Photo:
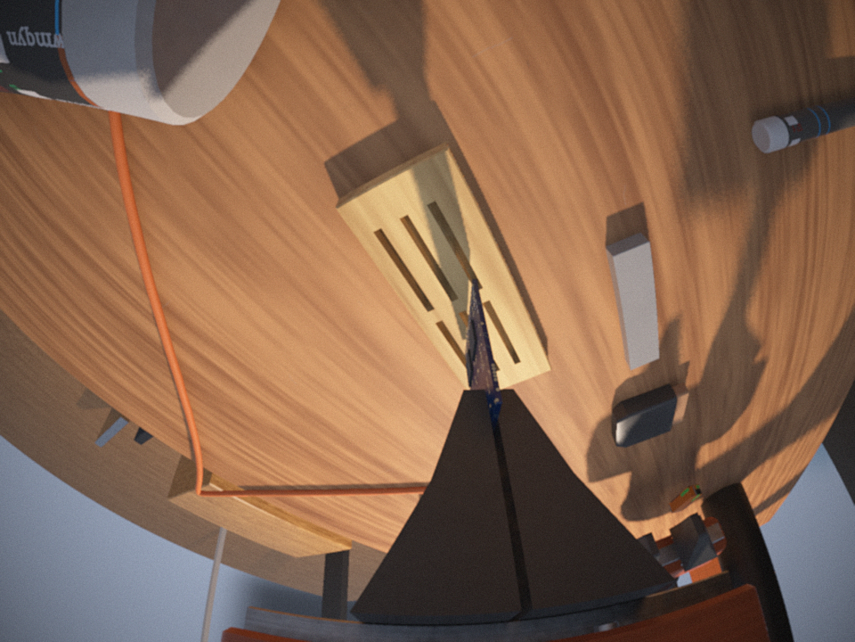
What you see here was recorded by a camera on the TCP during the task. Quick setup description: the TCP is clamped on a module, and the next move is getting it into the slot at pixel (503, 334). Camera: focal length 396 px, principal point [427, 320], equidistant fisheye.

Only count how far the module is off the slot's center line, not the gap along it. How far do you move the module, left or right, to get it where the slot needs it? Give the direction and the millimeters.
10.5 mm right

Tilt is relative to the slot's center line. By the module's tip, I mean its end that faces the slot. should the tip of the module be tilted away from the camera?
yes

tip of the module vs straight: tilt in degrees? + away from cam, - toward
-3.1°

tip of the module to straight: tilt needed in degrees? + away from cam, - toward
+3.1°

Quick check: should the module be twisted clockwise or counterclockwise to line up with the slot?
counterclockwise

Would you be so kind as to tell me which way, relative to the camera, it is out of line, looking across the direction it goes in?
Toward the camera

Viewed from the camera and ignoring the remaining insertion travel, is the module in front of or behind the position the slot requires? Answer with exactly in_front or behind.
in_front
